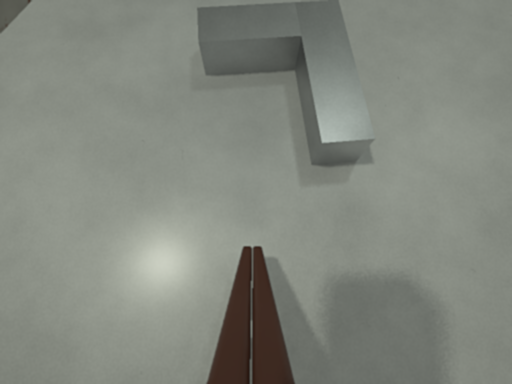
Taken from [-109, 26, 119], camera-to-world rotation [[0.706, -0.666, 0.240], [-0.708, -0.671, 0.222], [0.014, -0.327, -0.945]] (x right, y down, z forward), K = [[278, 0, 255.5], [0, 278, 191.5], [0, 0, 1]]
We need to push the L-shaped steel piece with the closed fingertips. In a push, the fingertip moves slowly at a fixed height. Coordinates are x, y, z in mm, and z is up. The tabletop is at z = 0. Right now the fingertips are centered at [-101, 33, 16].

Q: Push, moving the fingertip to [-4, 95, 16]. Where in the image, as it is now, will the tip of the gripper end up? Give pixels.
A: [303, 27]

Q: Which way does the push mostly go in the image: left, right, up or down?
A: up

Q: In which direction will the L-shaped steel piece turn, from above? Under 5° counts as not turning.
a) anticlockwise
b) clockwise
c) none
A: c

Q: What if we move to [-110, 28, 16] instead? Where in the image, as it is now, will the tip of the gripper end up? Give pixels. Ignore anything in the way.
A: [243, 285]
